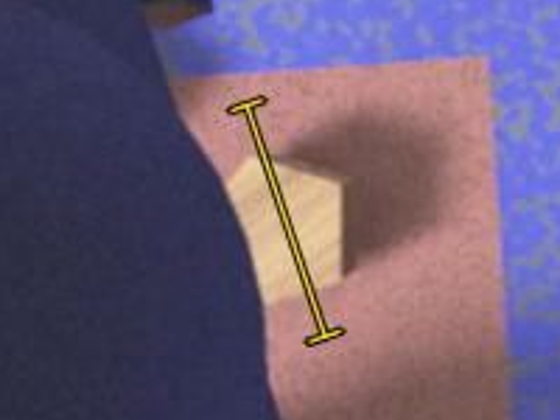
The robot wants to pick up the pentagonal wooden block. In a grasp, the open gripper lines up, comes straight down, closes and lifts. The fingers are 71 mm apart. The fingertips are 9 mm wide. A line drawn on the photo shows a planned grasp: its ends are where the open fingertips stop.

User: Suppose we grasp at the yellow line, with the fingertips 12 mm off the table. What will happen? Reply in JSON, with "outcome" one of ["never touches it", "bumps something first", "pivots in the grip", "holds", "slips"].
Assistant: {"outcome": "holds"}
